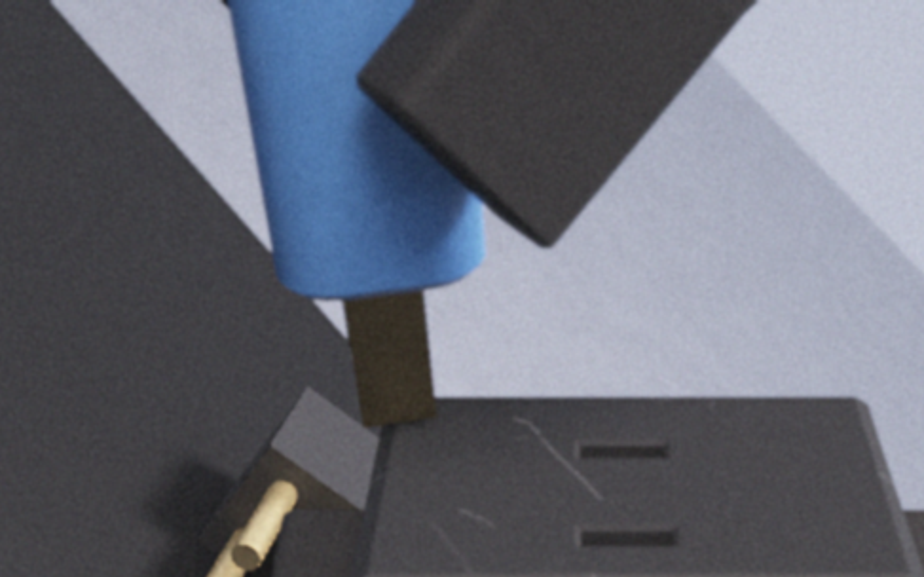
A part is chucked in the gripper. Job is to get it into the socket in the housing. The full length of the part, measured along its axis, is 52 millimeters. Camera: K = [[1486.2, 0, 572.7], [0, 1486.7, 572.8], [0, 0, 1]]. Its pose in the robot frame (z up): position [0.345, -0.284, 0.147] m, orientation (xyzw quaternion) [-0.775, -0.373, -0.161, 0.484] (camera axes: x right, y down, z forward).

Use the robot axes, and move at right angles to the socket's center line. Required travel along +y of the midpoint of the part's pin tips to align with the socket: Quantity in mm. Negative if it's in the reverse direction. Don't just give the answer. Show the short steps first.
Move right ≈ 19.1 mm, along [0.64, 0.47, 0.61]
Move farther from the camera ≈ -17.7 mm, along [-0.55, 0.83, -0.06]
y: 19.1 × 0.47 + -17.7 × 0.83 = -5.7 mm
Answer: -5.7

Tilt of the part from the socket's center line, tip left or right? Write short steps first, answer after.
Tip at (391, 379)
30 mm back along its center line: (348, 43)
If it were straight, that would be at (362, 29)
The difference has a component of 12.1 px left
At about 13.34 px/mm, that's 12.1 / 13.34 = 0.9 mm
Its rear end leans asin(0.9 / 30) = 2° that way, so its tip points right
Answer: right

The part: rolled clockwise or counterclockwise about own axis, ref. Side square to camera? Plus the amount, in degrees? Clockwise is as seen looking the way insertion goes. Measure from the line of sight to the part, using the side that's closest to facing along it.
3° counterclockwise

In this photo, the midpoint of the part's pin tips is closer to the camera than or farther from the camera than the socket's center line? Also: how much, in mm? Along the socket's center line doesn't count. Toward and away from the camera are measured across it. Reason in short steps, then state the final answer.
Tip at (391, 379), socket at (624, 489)
Gap along the axis ≈ 0.9 mm
Pushed straight in, it lands at (391, 388)
Its miss has a component of 107.3 px farther from the camera
Scale that way ≈ 6.07 px/mm
Offset = 107.3 / 6.07 = 17.7 mm
Answer: 17.7 mm farther

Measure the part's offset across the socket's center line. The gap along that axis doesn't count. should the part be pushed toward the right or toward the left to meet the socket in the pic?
toward the right

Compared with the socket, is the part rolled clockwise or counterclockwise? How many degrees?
12° counterclockwise

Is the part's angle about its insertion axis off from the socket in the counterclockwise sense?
Yes.

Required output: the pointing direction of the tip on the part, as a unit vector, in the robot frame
[0.49, 0.40, -0.78]

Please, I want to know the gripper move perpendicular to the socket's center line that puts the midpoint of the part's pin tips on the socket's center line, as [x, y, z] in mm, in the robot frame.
[22.1, -5.7, 12.6]

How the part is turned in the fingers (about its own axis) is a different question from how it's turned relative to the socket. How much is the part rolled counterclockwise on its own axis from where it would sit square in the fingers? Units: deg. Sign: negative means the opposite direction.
-16

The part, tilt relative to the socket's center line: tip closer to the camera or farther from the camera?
farther

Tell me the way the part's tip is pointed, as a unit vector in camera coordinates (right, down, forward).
[0.02, 0.75, 0.66]

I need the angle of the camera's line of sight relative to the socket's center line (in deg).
58

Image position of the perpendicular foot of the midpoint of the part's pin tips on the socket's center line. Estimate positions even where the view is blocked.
(624, 480)
